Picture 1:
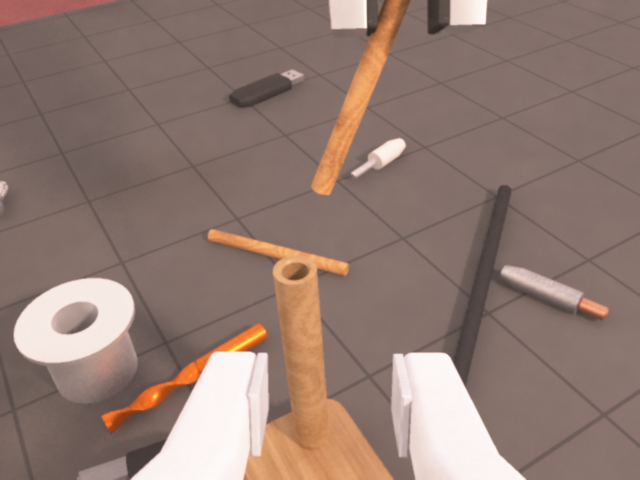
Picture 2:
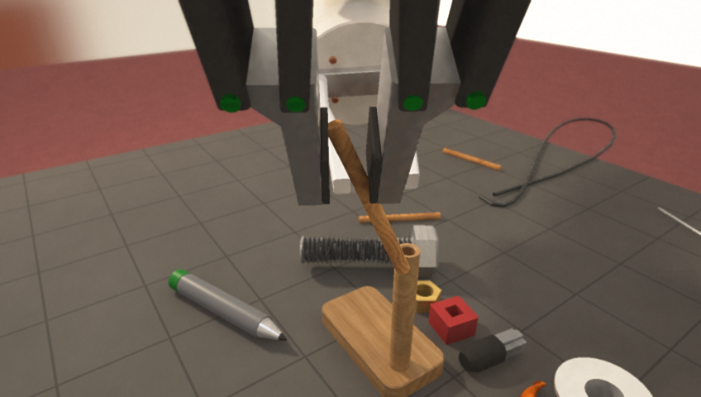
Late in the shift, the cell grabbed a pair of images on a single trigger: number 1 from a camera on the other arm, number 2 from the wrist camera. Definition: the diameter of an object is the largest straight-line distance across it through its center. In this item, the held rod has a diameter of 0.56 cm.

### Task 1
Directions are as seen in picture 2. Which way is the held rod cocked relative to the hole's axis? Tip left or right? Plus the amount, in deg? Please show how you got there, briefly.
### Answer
Tip at (403, 269)
50 mm back along its center line: (356, 172)
If it were straight, that would be at (412, 150)
The difference has a component of 52.7 px left
At about 3.02 px/mm, that's 52.7 / 3.02 = 17.5 mm
Its upper end leans asin(17.5 / 50) = 20° that way, so its tip points right
So: Right, 20°

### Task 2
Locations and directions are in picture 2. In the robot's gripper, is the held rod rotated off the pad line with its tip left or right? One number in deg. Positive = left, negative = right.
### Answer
-23

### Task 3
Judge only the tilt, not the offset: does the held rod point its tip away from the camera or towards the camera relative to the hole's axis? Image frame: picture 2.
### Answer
Away

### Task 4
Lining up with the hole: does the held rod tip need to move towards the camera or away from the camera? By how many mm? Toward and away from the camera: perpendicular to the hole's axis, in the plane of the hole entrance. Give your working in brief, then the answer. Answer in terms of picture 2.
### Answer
Picture 2: tip at (403, 269), hole at (408, 250)
Picture 1: tip at (320, 190), hole at (294, 269)
Let g be the gap along the axis, d the offset away from picture 2's camera, and s the offset to the right in picture 2
s ≈ -1.3 mm
In picture 2 it looks -7.7 mm out along the axis: 0.82 g + 0.57 d = -7.7
In picture 1 it looks 20.5 mm out along the axis: 0.75 g - 0.63 d + 0.22 s = 20.5
Solving: g = 7.4 mm, d = -24.2 mm
So: Away, 24.2 mm

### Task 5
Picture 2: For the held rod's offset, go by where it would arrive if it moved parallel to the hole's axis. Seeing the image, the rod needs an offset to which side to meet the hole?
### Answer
The right

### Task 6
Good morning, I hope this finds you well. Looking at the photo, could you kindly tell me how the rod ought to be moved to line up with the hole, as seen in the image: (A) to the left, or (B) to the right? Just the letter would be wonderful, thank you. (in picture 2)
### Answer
B
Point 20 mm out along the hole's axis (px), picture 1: (288, 204)
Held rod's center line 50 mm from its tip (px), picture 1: (393, 9)
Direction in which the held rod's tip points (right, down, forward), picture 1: [-0.35, 0.80, 0.48]
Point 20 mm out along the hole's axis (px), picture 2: (411, 211)
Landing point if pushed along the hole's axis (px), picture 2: (402, 284)
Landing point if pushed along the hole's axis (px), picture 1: (322, 212)

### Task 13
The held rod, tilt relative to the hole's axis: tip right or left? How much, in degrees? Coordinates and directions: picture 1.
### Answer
Left, 23°

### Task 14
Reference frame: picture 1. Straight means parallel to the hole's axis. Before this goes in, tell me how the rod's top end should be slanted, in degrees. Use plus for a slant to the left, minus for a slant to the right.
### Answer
+23°
